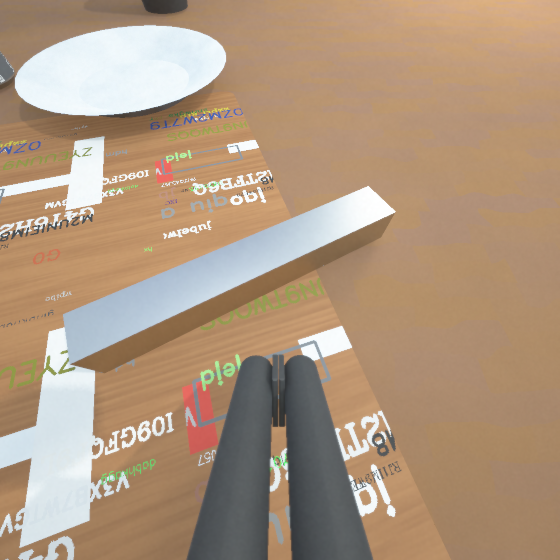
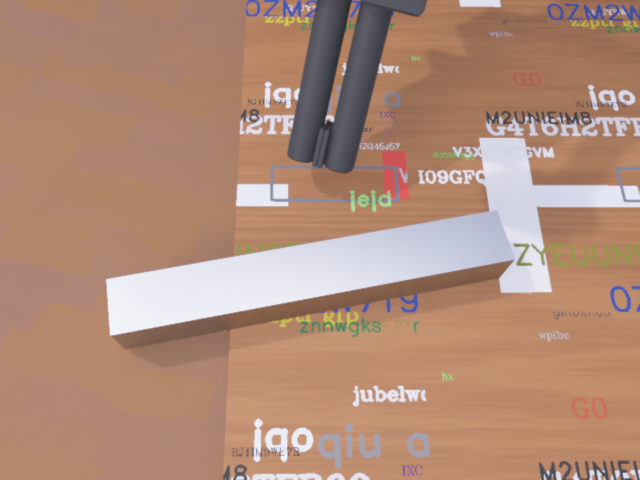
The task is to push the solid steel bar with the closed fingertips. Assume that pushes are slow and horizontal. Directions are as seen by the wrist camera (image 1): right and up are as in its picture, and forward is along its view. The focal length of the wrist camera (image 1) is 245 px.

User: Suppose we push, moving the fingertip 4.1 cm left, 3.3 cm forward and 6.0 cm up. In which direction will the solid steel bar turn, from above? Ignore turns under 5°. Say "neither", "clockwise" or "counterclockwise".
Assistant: clockwise

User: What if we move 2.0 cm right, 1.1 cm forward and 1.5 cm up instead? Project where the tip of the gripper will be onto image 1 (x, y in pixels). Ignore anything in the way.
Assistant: (327, 328)

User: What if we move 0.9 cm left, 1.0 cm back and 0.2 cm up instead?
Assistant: (251, 380)

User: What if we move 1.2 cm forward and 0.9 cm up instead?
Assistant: (278, 343)

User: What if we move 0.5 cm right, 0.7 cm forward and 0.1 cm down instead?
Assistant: (291, 371)

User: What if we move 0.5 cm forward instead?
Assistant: (278, 369)
